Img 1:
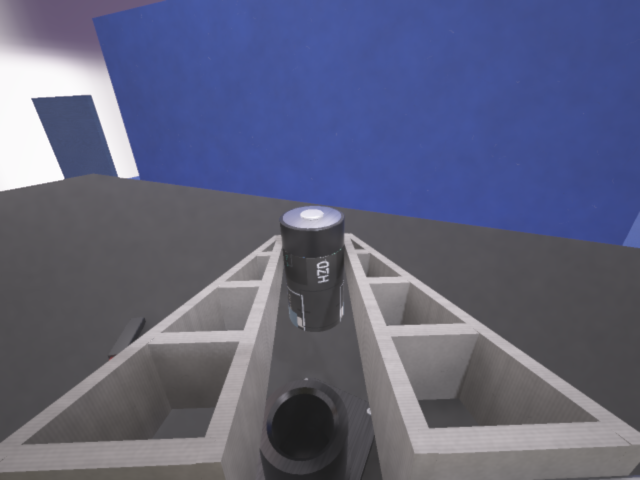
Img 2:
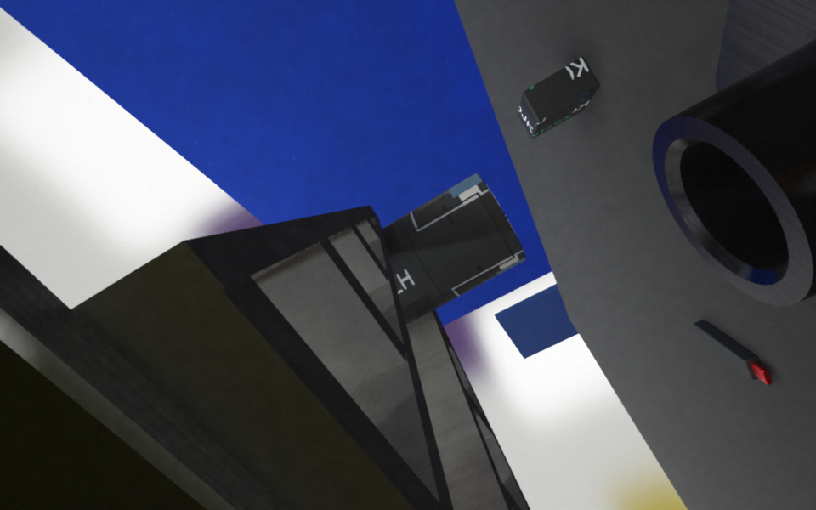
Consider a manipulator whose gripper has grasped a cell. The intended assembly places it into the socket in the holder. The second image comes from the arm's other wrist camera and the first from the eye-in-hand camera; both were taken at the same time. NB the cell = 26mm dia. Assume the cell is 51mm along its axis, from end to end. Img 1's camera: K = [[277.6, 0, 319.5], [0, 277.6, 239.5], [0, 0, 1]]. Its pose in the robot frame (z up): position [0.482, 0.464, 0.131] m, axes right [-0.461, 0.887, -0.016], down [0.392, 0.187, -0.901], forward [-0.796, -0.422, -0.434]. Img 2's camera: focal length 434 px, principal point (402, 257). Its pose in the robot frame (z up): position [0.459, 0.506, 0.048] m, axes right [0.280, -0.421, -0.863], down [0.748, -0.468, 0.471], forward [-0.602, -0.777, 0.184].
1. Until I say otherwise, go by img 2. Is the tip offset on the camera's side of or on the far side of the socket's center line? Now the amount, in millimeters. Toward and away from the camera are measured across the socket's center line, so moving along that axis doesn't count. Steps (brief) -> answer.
Img 2: tip at (501, 215), socket at (717, 211)
Img 1: tip at (316, 312), socket at (302, 419)
Let g be the gap along the axis, d the offset away from img 2's camera, and s the offset downward in img 2
s ≈ -21.0 mm
In img 2 it looks 39.2 mm out along the axis: 0.92 g + 0.4 d + 0.04 s = 39.2
In img 1 it looks 42.5 mm out along the axis: 0.52 g + 0.78 d - 0.35 s = 42.5
Solving: g = 33.7 mm, d = 22.6 mm
=> 22.6 mm to the far side

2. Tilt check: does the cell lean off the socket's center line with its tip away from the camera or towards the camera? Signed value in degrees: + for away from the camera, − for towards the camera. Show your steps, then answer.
If it were straight, the cell would be seen about 87° from end-on
It's seen about 86° from end-on
Its tail end leans 87 - 86 = 1° towards the camera, so its tip points away from the camera
=> +1

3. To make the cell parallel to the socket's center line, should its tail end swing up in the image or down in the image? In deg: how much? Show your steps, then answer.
Tip at (501, 215)
30 mm back along its center line: (403, 271)
If it were straight, that would be at (402, 269)
The difference has a component of 2.5 px down in the image
At about 3.65 px/mm, that's 2.5 / 3.65 = 0.7 mm
Its tail end leans asin(0.7 / 30) = 1° that way, so its tip points up in the image
=> 1° up
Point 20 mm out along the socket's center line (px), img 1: (300, 389)
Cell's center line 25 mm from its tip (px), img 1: (314, 268)
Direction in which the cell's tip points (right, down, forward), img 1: [0.03, 0.89, 0.45]
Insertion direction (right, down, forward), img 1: [0.02, 0.90, 0.43]
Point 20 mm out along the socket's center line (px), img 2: (617, 260)
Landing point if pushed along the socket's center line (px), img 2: (627, 148)
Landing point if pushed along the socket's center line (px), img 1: (317, 362)
